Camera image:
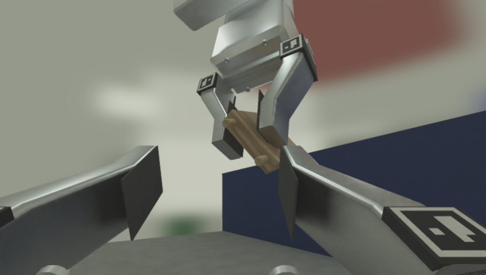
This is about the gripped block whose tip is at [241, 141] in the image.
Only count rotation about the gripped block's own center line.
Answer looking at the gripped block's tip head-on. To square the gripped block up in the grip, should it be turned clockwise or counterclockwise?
clockwise
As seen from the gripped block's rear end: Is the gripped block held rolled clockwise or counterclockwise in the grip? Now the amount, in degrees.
29.6° clockwise
